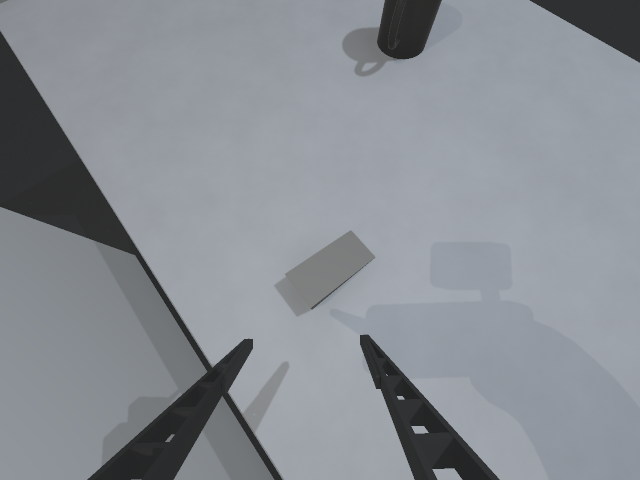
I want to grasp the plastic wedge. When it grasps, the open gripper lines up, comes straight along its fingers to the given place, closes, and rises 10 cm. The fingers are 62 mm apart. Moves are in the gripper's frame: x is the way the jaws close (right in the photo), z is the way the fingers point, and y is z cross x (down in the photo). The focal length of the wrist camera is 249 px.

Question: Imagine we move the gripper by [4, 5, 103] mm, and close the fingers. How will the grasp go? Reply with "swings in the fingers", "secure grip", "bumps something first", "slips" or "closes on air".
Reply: slips

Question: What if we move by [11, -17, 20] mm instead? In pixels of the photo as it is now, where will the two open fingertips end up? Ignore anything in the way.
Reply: [277, 304] and [371, 300]

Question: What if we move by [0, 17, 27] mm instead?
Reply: [264, 351] and [354, 348]

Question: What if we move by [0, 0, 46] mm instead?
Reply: [269, 316] and [350, 314]

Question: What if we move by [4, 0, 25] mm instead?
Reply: [269, 327] and [360, 324]

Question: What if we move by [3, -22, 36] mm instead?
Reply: [269, 290] and [355, 287]

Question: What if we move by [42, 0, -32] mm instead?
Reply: [327, 371] and [464, 366]

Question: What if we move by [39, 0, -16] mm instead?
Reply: [321, 354] and [440, 349]

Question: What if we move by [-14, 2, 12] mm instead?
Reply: [236, 338] and [334, 334]
